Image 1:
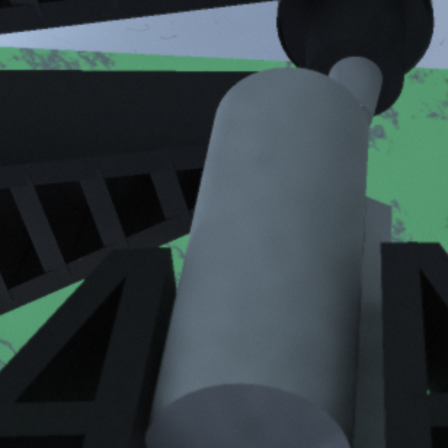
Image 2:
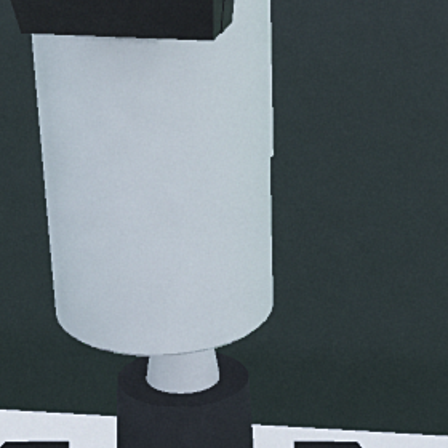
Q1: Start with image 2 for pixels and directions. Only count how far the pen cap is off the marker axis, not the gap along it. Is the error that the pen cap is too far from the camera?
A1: No

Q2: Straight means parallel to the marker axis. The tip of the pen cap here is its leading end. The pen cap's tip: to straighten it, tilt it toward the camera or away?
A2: Toward, by 2°.

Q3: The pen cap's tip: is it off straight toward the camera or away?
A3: Away, by 2°.

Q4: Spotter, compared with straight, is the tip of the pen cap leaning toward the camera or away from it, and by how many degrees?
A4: Away from the camera, 2°

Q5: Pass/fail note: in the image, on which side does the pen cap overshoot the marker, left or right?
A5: Left

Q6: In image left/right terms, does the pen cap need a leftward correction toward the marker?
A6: No

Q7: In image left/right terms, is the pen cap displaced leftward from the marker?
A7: Yes
